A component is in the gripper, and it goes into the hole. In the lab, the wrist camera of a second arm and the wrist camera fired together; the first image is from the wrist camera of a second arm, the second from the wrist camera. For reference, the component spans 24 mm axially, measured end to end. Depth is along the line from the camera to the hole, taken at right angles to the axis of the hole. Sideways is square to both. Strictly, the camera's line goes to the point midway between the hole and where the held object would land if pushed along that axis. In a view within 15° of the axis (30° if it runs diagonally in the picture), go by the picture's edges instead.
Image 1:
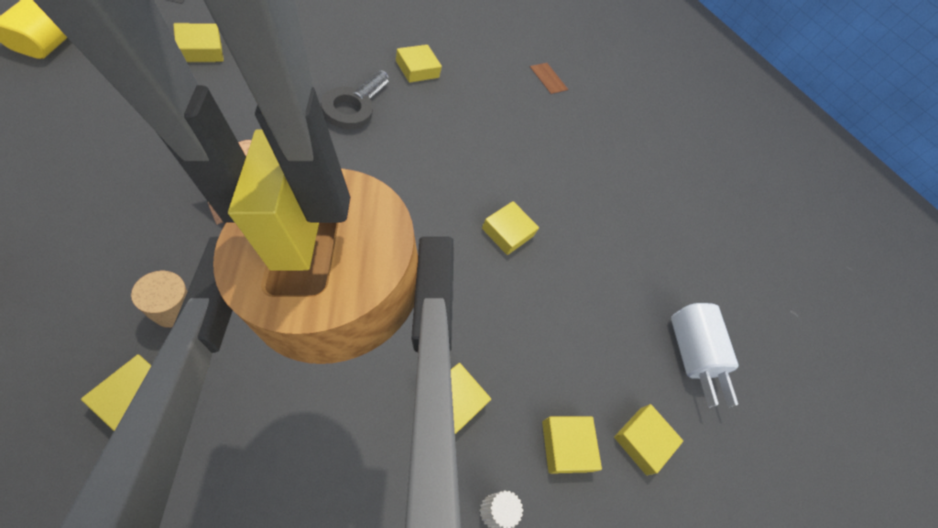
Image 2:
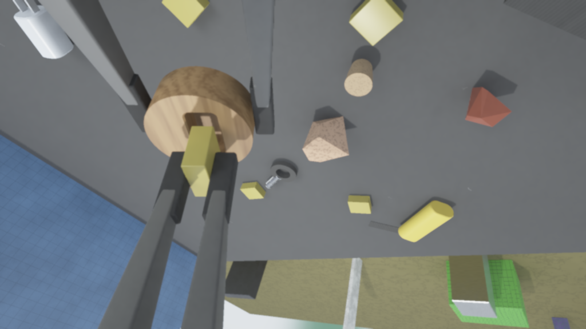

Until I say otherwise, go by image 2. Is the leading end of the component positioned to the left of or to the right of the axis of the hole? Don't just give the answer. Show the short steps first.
Leading end at (208, 143), hole at (206, 136)
Gap along the axis ≈ 2.6 mm
Pushed straight in, it lands at (209, 139)
Its miss has a component of 3.6 px to the right
Scale that way ≈ 2.07 px/mm
Offset = 3.6 / 2.07 = 1.7 mm
=> right

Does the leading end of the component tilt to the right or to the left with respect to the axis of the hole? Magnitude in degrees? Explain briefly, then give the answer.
Leading end at (208, 143)
20 mm back along its center line: (201, 175)
If it were straight, that would be at (200, 175)
The difference has a component of 0.8 px to the right
At about 2.25 px/mm, that's 0.8 / 2.25 = 0.4 mm
Its rear end leans asin(0.4 / 20) = 1° that way, so its leading end points to the left
=> left, 1°

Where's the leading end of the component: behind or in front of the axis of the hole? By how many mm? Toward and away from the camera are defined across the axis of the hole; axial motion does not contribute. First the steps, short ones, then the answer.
Image 2: leading end at (208, 143), hole at (206, 136)
Image 1: leading end at (298, 230), hole at (303, 243)
Let g be the gap along the axis, d the offset away from image 2's camera, and s the offset to the right in image 2
s ≈ 1.8 mm
In image 2 it looks 3.3 mm out along the axis: 0.76 g + 0.65 d = 3.3
In image 1 it looks 0.6 mm across the axis (right is positive): 0.79 d - 0.61 s = 0.6
Solving: g = 2.5 mm, d = 2.1 mm
=> behind, 2.1 mm

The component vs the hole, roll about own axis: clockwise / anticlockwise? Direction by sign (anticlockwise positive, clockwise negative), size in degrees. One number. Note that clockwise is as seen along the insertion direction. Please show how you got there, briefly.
Across its leading end, its midline runs from (197, 143) to (218, 143)
Matched to the hole, that would run from (197, 143) to (218, 143)
So it's rolled about 0°
=> 0
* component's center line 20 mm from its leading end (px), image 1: (270, 179)
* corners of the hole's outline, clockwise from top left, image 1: (285, 199), (340, 199), (323, 294), (261, 294)
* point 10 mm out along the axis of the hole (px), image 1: (291, 221)
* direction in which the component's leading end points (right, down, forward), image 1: [0.02, 0.52, 0.85]
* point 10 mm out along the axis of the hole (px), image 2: (202, 151)
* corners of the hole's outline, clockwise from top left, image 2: (182, 113), (215, 114), (226, 155), (197, 154)
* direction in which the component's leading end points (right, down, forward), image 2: [-0.01, -0.80, 0.60]
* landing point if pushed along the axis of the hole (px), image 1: (301, 235)
